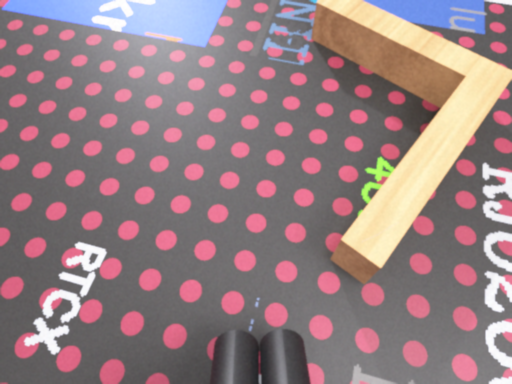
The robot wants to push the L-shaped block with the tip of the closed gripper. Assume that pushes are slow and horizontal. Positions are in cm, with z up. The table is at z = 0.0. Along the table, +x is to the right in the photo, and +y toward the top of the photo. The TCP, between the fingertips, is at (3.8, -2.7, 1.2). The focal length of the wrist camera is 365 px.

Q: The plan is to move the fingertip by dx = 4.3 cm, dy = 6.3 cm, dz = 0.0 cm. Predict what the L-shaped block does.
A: It slides along with almost no turn.
